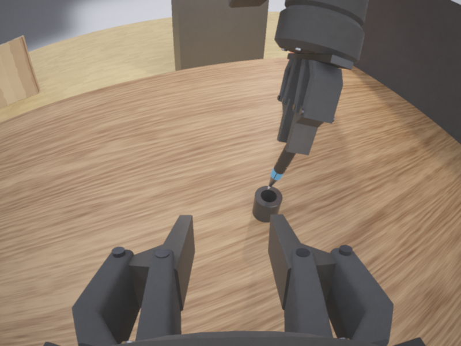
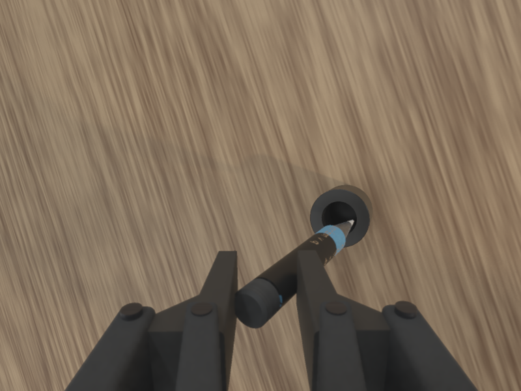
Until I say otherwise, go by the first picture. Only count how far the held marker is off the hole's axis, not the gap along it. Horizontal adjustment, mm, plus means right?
2 mm
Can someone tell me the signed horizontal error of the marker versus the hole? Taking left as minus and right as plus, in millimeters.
-2 mm
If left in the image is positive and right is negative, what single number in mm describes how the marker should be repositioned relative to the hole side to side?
-2 mm
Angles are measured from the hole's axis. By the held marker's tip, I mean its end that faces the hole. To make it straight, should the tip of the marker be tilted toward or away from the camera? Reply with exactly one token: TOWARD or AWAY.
TOWARD
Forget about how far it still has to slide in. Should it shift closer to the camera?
Yes
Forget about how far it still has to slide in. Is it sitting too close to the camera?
No
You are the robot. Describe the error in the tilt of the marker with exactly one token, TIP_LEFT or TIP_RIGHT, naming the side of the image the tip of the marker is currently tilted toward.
TIP_LEFT
